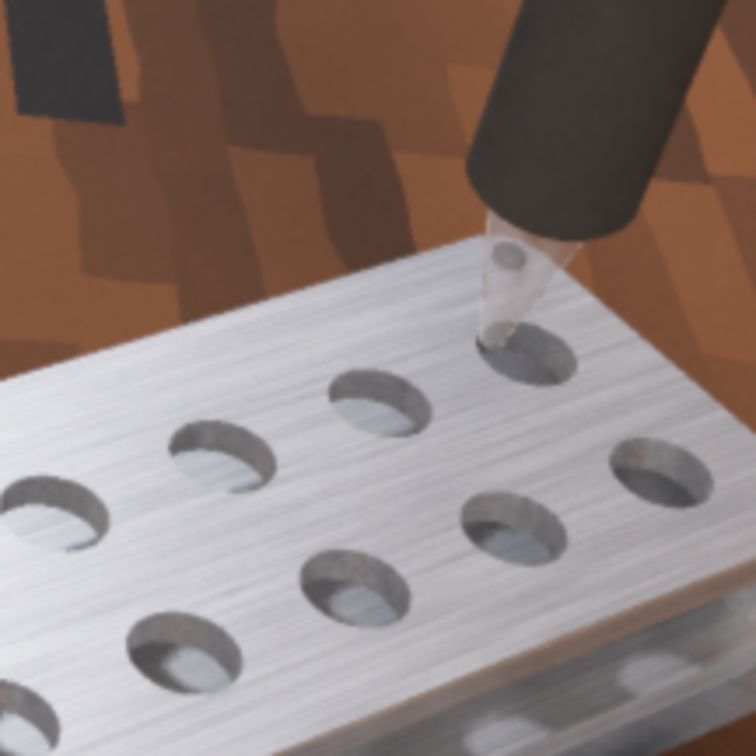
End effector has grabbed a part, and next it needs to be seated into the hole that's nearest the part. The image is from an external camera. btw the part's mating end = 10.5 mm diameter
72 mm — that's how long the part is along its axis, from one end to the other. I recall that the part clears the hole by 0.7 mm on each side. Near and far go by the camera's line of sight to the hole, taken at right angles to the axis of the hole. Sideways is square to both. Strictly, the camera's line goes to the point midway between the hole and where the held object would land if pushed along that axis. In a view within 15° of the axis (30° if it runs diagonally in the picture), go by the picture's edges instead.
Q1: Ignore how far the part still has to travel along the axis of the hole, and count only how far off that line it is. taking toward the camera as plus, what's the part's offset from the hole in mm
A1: +4 mm
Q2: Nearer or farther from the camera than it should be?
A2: nearer
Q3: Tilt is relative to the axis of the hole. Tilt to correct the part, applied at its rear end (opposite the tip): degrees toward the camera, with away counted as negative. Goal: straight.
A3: -3°
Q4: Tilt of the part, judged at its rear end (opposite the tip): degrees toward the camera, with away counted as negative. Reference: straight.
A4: 3°
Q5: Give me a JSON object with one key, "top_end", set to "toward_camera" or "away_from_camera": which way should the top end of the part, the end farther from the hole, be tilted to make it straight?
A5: {"top_end": "away_from_camera"}
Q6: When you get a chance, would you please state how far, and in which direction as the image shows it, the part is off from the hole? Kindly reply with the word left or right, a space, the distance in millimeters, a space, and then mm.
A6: right 4 mm
